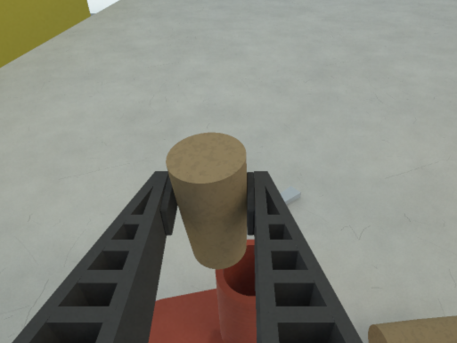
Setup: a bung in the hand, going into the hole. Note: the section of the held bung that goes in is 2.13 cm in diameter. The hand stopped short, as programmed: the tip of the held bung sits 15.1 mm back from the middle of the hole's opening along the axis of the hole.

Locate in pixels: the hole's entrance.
(251,268)
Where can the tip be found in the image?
(219,245)
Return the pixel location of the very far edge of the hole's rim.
(250,245)
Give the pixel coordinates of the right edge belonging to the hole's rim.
(280,268)
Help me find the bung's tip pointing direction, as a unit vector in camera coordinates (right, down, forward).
[0.05, 0.78, 0.62]
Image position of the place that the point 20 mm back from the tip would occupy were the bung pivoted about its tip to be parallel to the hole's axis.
(217,207)
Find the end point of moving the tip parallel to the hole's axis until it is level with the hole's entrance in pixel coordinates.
(221,269)
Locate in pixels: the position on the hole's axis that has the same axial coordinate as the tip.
(252,244)
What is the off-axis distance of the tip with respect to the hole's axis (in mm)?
12
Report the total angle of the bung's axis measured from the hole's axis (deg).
3
